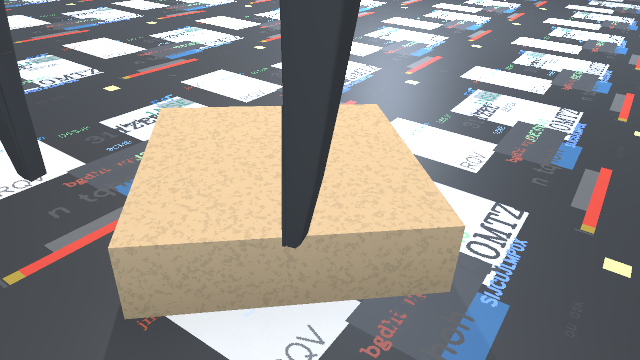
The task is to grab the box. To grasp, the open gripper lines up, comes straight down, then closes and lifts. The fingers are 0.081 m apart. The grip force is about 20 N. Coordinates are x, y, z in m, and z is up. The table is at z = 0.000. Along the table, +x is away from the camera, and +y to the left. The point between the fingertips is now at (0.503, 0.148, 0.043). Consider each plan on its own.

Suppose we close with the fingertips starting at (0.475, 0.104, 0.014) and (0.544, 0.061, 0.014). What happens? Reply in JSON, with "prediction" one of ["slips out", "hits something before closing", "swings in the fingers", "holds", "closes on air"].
{"prediction": "hits something before closing"}

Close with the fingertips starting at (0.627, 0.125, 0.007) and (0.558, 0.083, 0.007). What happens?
A finger hits the box on the way in.

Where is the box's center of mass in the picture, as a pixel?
(282, 184)
